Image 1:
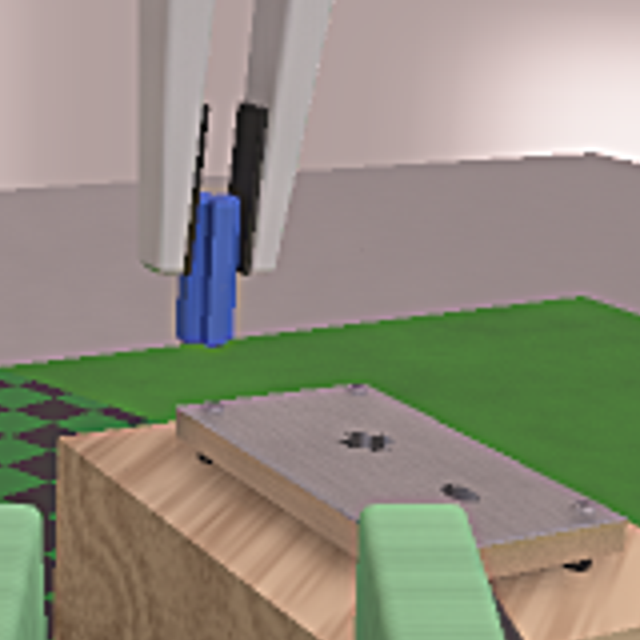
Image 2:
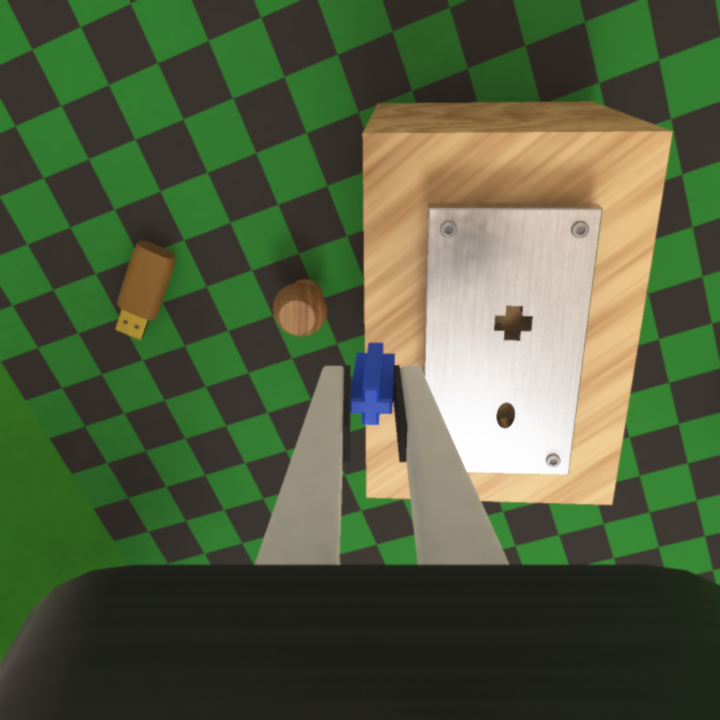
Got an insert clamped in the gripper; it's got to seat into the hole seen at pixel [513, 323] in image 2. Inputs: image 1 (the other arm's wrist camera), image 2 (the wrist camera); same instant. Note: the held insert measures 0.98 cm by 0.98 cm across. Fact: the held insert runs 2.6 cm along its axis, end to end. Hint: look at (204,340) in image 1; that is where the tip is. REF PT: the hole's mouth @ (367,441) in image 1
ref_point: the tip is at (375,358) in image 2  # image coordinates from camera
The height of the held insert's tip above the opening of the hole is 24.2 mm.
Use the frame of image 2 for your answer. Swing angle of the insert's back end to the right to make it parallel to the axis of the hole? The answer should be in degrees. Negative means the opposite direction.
0.0
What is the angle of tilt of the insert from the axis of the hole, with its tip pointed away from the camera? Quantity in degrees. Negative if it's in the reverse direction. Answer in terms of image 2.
-0.2
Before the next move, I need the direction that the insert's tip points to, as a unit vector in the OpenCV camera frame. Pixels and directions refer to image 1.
[-0.05, 0.96, 0.29]
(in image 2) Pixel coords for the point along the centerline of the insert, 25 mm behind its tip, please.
(370,404)
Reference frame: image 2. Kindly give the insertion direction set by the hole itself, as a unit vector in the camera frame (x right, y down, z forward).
[0.07, -0.42, 0.91]
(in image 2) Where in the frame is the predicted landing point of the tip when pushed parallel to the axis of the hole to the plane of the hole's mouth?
(379,324)
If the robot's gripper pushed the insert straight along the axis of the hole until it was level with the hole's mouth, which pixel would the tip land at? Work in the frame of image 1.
(198,467)
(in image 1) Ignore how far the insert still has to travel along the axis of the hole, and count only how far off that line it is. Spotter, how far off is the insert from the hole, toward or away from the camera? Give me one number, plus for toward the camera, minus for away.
+21.0 mm
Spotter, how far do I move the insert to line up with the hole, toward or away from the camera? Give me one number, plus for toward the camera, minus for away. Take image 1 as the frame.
-21.0 mm
